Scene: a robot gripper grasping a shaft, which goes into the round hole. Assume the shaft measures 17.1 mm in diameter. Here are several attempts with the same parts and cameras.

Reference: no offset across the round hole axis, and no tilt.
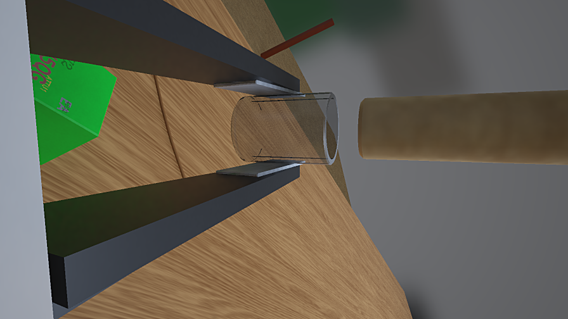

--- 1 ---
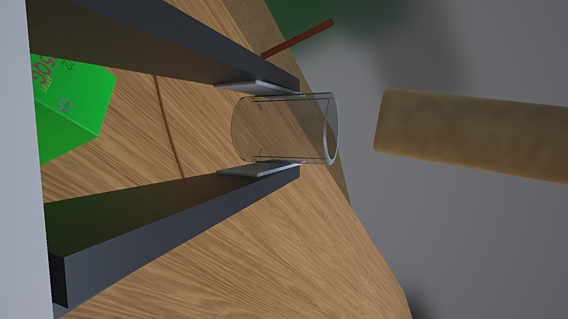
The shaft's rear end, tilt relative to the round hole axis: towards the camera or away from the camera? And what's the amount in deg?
2 degrees away

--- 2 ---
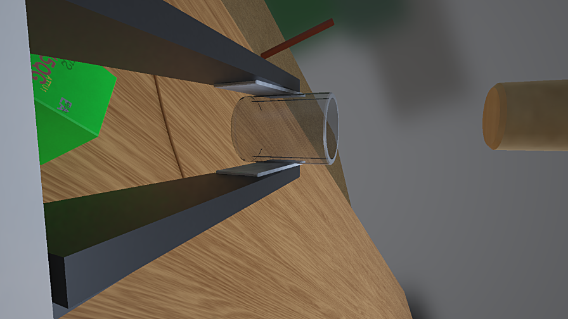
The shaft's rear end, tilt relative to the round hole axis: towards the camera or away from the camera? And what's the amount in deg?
0 degrees

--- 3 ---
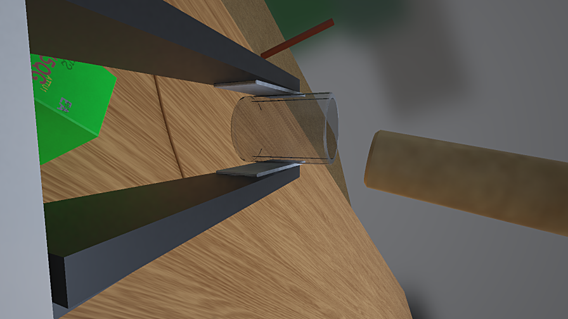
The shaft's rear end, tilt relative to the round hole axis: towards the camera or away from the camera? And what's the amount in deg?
1 degree towards

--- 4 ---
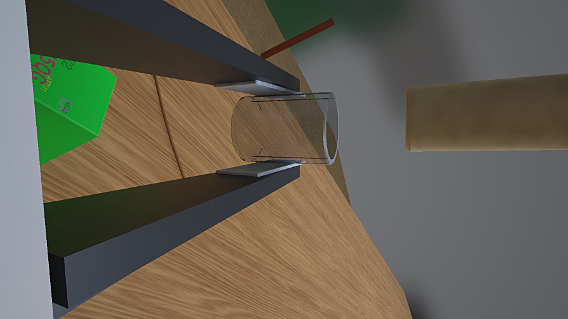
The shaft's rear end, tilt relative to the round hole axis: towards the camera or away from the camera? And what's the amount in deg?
0 degrees

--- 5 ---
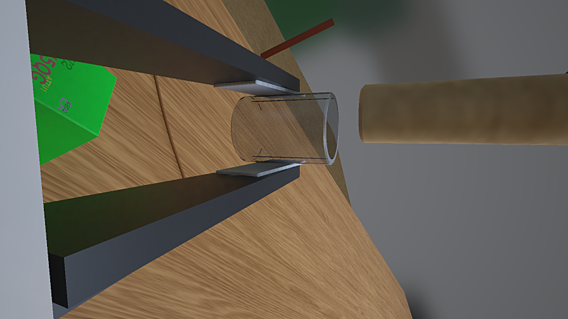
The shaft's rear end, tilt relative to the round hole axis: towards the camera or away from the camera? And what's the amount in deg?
0 degrees

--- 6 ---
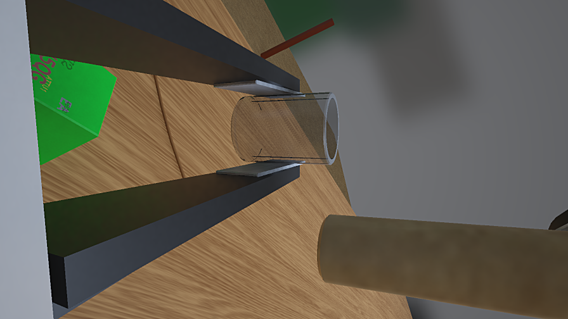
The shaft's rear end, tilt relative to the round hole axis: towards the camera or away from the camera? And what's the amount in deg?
3 degrees towards
